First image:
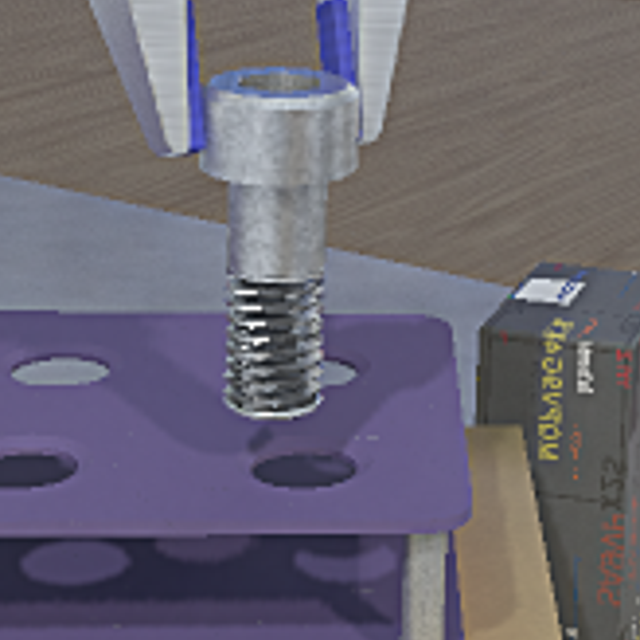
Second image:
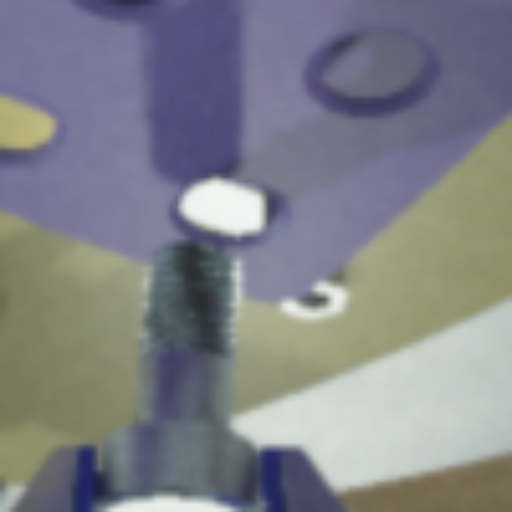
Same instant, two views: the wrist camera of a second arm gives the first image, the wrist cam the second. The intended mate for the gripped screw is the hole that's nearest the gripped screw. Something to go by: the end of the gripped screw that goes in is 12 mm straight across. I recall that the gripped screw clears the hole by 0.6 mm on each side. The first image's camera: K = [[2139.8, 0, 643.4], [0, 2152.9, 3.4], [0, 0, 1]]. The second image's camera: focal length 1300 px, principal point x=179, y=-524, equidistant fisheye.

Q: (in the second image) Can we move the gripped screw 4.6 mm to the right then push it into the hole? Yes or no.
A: Yes. It's already straight, so go ahead.
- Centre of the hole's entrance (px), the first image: x=304, y=460
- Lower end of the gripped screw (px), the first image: x=272, y=403
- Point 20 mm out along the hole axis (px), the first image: x=308, y=304
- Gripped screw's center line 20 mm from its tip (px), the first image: x=276, y=243
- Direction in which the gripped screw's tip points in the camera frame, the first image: [-0.05, 0.98, 0.18]
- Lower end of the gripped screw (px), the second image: x=193, y=263
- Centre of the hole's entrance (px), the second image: x=230, y=214
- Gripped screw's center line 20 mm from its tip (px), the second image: x=185, y=388
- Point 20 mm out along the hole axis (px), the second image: x=226, y=334
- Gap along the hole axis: 8.4 mm
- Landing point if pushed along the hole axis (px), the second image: x=196, y=215
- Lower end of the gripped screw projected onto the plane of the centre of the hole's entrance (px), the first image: x=271, y=469
